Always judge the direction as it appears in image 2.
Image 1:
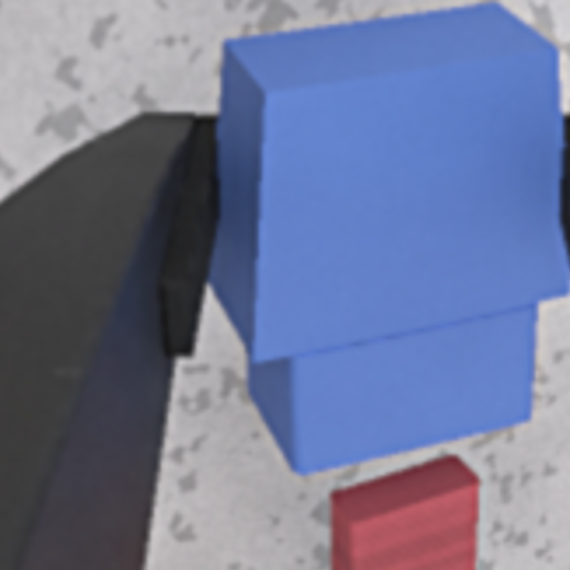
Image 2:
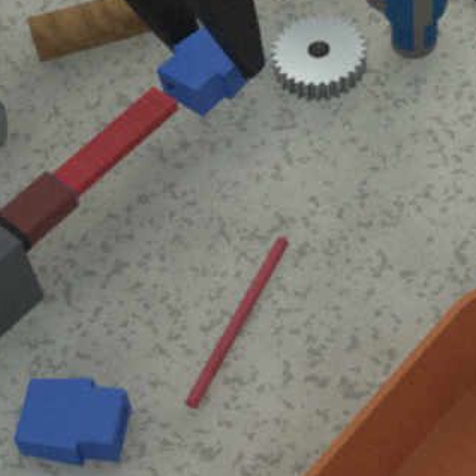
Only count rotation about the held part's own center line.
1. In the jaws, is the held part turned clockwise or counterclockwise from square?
Clockwise
